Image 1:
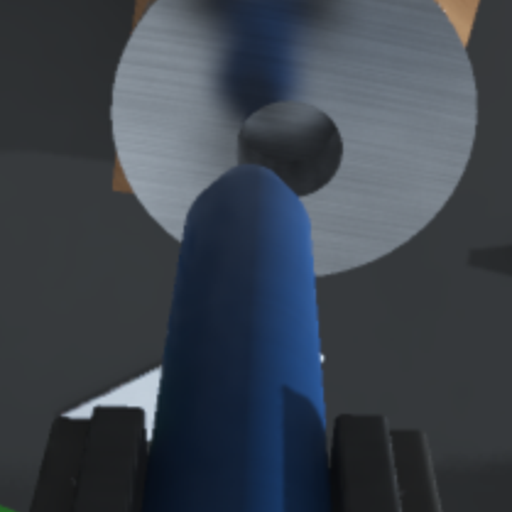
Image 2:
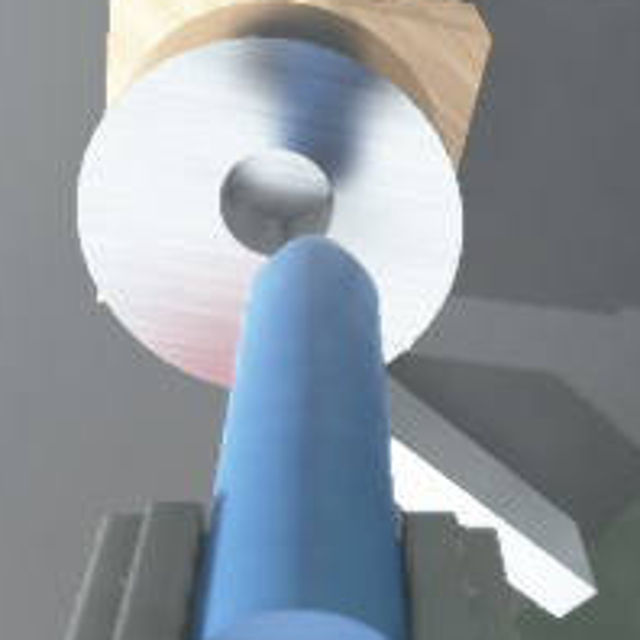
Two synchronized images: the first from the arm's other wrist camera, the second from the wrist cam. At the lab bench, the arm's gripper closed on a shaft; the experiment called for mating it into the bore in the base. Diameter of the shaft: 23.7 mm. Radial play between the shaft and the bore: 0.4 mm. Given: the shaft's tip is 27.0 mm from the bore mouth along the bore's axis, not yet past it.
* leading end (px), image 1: (249, 197)
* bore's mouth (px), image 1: (289, 150)
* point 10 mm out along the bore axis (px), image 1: (289, 169)
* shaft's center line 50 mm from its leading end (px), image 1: (242, 346)
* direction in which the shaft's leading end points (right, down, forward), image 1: [-0.05, -0.58, 0.82]
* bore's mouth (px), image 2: (277, 205)
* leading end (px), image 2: (314, 270)
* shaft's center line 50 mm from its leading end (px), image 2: (308, 422)
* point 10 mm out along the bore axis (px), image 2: (274, 224)
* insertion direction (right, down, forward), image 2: [-0.05, -0.58, 0.82]
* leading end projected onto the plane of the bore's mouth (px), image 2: (317, 214)
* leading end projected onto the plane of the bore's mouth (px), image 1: (252, 143)
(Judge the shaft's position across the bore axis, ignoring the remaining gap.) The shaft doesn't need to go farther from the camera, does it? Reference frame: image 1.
Yes, it does.
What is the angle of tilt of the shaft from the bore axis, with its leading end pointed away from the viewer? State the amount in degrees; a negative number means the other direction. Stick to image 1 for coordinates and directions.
0
